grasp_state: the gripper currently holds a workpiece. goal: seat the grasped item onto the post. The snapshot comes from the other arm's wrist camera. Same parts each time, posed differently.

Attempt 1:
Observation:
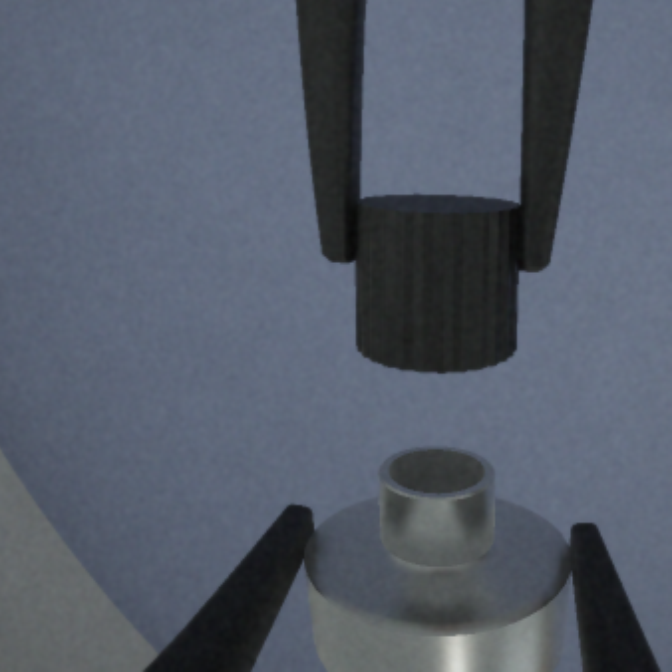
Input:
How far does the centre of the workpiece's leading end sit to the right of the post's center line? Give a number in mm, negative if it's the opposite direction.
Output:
0.0

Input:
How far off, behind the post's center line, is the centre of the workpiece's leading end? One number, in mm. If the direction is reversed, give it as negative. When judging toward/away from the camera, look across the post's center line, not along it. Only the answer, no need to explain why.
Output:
0.0

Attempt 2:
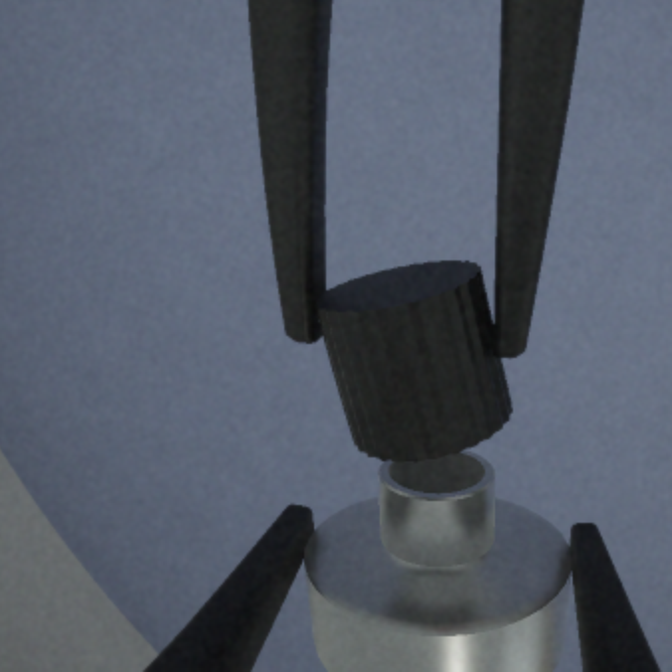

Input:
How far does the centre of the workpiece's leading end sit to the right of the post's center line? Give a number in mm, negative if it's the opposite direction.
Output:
-0.6

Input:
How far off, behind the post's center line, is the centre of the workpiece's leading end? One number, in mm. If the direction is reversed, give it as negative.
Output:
-5.4

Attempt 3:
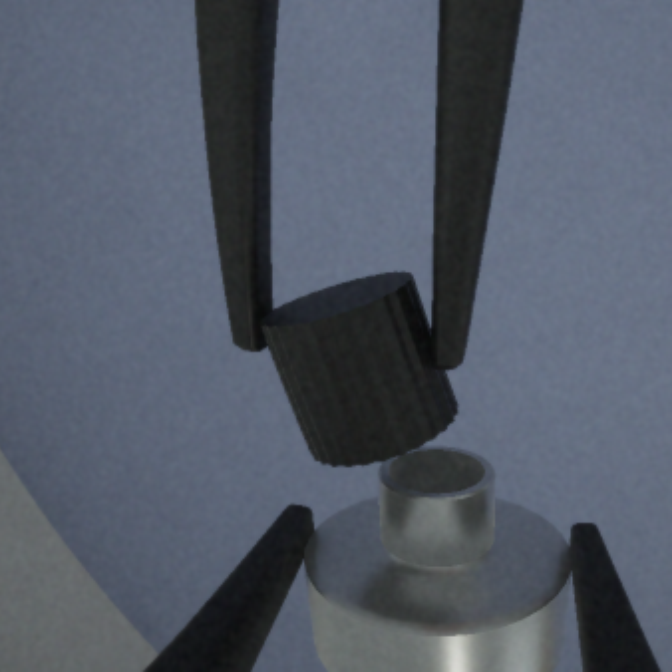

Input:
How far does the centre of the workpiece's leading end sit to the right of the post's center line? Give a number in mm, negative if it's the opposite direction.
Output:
-8.9

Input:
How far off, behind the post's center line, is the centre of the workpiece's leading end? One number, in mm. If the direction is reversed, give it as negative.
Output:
-1.2

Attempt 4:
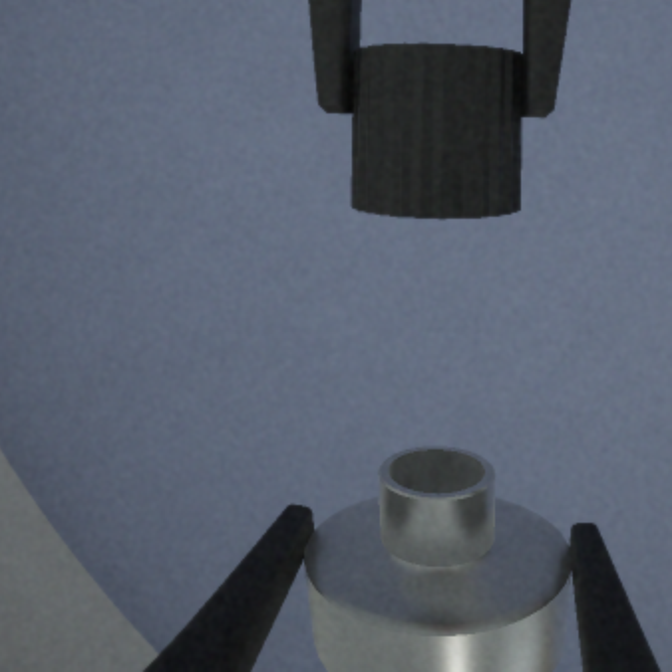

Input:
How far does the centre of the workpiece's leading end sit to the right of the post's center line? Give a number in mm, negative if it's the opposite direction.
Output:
-0.3

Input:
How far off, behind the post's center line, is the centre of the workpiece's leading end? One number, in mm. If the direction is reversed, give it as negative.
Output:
-3.1
